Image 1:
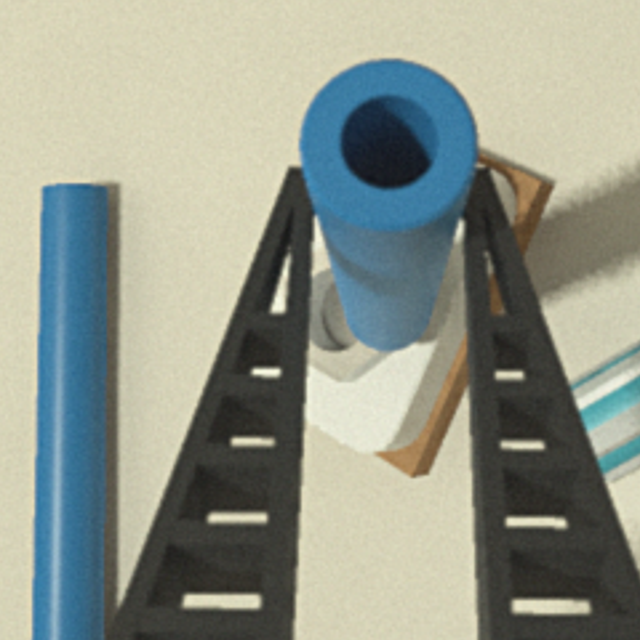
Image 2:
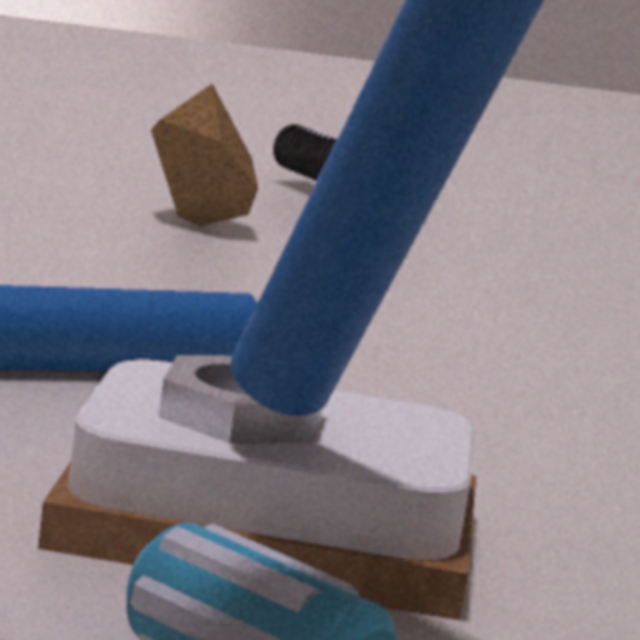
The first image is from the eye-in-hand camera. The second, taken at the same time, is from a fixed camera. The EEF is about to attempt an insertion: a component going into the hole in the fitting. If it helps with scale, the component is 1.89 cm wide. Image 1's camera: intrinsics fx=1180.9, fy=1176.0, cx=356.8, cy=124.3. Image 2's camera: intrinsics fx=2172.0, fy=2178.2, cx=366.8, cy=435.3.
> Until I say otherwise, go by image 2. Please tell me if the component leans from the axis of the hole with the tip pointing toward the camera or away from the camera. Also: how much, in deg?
Away, 24.9°
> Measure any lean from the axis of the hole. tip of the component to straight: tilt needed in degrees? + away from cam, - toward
-24.9°
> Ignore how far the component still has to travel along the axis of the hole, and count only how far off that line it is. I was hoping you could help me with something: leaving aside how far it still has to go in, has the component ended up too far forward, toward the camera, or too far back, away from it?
forward
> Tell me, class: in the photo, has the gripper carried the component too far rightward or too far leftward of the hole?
It has carried it too far rightward.
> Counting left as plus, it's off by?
-6 mm
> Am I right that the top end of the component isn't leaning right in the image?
No
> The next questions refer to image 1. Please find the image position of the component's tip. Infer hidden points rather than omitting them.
[387, 308]
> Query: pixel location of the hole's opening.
[334, 309]
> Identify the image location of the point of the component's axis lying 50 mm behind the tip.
[388, 273]
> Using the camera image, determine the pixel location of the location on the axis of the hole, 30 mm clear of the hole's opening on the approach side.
[261, 303]
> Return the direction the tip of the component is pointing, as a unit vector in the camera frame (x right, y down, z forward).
[0.02, 0.27, 0.96]
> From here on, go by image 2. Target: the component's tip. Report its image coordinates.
[281, 376]
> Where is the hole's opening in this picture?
[246, 379]
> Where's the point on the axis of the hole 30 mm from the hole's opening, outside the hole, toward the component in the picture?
[268, 220]
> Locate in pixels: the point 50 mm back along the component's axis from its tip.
[390, 163]
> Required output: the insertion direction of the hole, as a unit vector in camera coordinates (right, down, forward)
[-0.15, 0.94, 0.30]
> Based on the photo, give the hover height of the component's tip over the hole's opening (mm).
6 mm
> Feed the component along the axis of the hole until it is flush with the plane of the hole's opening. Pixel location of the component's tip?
[276, 409]
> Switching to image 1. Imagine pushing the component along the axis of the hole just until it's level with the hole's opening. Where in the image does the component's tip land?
[400, 309]
